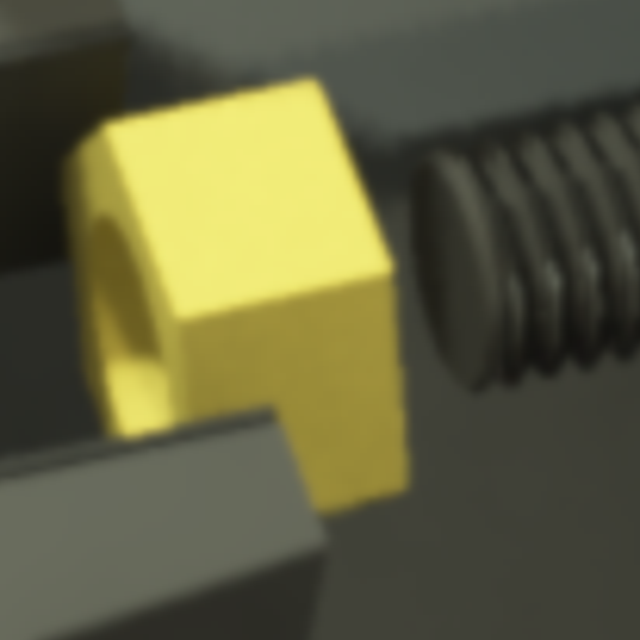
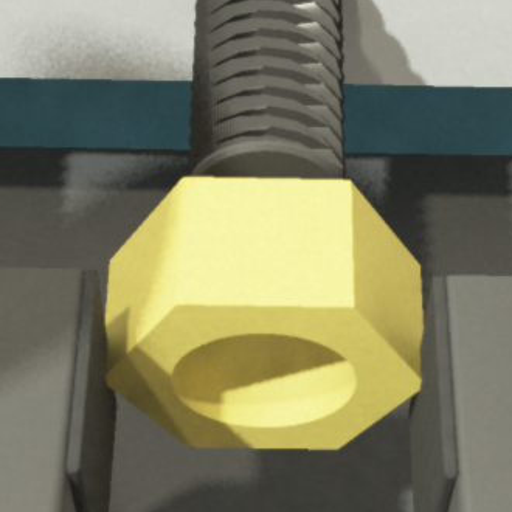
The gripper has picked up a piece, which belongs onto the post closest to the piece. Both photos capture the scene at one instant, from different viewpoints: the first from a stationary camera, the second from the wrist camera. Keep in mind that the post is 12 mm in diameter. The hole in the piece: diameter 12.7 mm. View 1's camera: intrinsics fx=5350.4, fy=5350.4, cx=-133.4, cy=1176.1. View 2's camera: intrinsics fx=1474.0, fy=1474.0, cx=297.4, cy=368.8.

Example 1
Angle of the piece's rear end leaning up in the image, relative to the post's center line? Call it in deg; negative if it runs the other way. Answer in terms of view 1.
-0.1
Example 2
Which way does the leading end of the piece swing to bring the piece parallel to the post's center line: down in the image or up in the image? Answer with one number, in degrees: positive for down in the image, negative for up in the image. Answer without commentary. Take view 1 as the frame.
0.1
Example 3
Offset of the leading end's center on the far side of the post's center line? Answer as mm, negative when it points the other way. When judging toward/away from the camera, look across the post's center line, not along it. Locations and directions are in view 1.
0
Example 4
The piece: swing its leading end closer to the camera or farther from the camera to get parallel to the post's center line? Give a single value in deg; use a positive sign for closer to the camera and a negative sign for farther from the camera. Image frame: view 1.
-0.2
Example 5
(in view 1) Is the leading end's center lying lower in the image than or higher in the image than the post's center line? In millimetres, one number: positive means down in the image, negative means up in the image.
0
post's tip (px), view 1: (446, 275)
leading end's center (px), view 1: (336, 300)
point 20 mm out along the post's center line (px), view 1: (43, 364)
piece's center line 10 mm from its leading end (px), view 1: (134, 345)
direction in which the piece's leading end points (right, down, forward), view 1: [0.96, -0.24, 0.14]
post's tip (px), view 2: (266, 198)
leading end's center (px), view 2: (265, 259)
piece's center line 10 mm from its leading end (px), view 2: (263, 380)
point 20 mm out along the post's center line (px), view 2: (263, 437)
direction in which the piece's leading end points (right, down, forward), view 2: [0.00, -0.86, 0.51]
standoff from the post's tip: 6 mm
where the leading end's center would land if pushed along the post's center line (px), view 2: (266, 198)
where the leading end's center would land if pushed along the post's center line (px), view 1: (446, 275)
